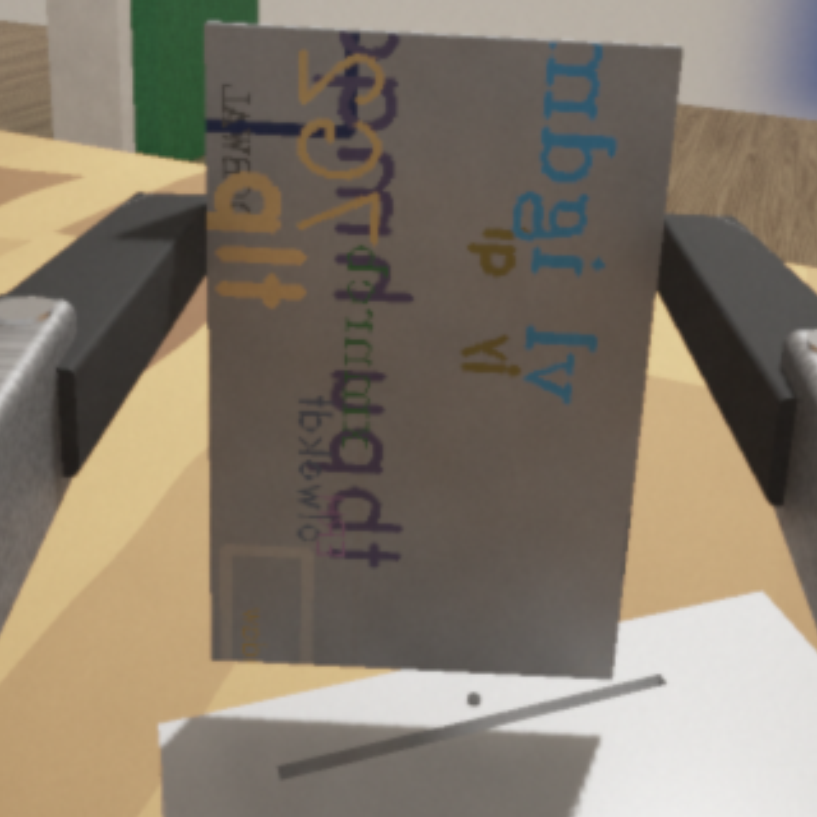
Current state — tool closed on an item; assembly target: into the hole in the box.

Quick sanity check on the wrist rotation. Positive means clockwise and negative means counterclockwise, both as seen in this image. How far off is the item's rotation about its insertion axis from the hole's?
19°

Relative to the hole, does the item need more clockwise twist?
No.

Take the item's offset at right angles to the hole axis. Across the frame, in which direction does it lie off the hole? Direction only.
left

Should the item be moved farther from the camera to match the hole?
No

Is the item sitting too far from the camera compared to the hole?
Yes

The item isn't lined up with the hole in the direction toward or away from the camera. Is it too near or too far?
Too far
